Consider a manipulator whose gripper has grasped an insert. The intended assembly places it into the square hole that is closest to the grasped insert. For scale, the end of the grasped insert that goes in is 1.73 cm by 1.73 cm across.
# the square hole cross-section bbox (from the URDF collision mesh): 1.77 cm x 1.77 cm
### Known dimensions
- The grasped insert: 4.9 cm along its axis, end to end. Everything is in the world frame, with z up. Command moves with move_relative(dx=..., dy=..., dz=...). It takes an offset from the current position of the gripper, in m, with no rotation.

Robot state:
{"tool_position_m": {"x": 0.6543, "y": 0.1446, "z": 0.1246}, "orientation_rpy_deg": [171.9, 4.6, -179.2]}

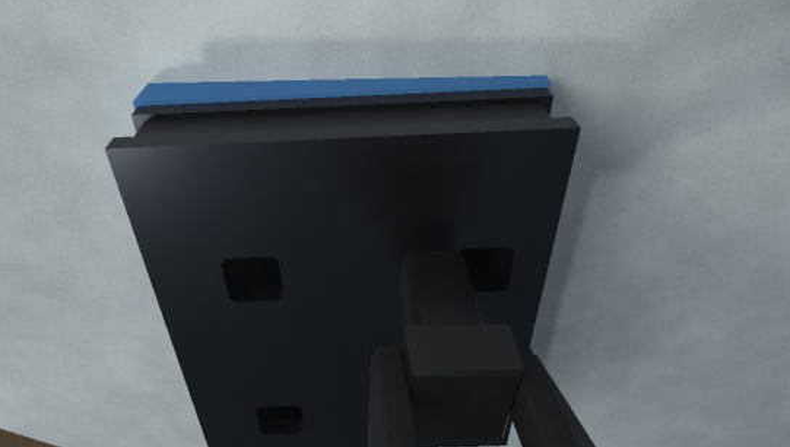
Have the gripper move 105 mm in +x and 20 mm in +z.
move_relative(dx=0.1050, dy=0.0000, dz=0.0200)

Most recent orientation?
[171.9, 4.6, -179.2]
